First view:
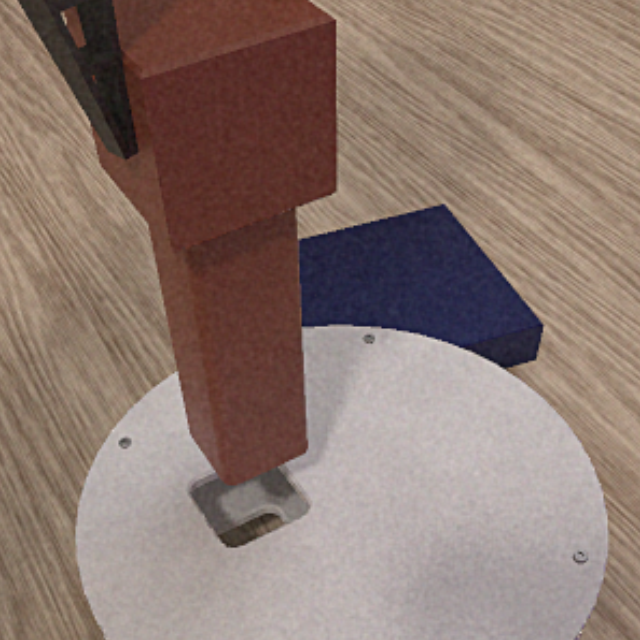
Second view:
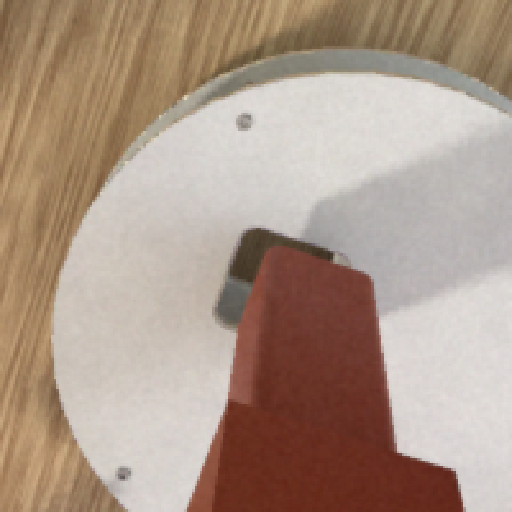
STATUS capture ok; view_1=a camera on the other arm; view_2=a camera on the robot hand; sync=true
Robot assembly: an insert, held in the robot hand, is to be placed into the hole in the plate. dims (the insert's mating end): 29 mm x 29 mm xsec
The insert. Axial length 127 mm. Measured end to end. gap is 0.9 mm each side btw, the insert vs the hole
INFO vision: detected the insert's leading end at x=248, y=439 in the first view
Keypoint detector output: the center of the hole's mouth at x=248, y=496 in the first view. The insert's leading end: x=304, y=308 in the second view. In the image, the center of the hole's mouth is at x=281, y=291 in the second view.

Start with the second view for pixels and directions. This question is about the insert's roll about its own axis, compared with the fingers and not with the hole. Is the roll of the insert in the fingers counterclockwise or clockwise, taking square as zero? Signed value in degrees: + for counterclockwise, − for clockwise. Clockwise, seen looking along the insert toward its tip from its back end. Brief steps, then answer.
Across its tip, its midline runs from x=251, y=290 to x=357, y=325
Square in the fingers, that would run from x=248, y=307 to x=361, y=308
So it's rolled about 19° clockwise
Final answer: -19
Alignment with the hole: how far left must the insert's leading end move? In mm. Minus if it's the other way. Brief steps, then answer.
Tip at x=304, y=308, hole at x=281, y=291
Gap along the axis ≈ 18.9 mm
Pushed straight in, it lands at x=305, y=278
Its miss has a component of 22.9 px right
Scale that way ≈ 3.65 px/mm
Offset = 22.9 / 3.65 = 6.3 mm
Final answer: 6.3
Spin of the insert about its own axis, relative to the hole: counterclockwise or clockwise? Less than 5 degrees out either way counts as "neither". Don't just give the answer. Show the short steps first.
Across its tip, its midline runs from x=251, y=290 to x=357, y=325
Matched to the hole, that would run from x=251, y=290 to x=357, y=325
So it's rolled about 0°
Final answer: neither
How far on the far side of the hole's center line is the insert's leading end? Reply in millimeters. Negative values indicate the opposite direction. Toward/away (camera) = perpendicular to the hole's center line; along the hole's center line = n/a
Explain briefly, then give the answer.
The second view: tip at x=304, y=308, hole at x=281, y=291
The first view: tip at x=248, y=439, hole at x=248, y=496
Let g be the gap along the axis, d the offset away from the second view's camera, and s the offset to the right in the second view
s ≈ 6.3 mm
In the second view it looks 4.0 mm out along the axis: 0.42 g + 0.91 d - 0.02 s = 4.0
In the first view it looks 17.4 mm out along the axis: 0.63 g - 0.6 d + 0.49 s = 17.4
Solving: g = 18.8 mm, d = -4.1 mm
Final answer: -4.1
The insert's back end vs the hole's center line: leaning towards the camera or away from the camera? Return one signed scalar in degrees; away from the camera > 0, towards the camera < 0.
0
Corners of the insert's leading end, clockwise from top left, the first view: x=185, y=428, x=267, y=393, x=312, y=450, x=227, y=489
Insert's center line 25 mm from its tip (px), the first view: x=240, y=380
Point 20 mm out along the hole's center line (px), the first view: x=243, y=454
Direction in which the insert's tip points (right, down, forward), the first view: [0.05, 0.63, 0.77]
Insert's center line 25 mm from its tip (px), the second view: x=304, y=354
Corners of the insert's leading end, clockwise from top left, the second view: x=269, y=241, x=378, y=277, x=338, y=372, x=233, y=338
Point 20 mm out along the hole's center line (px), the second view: x=279, y=323
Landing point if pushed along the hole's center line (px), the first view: x=253, y=478
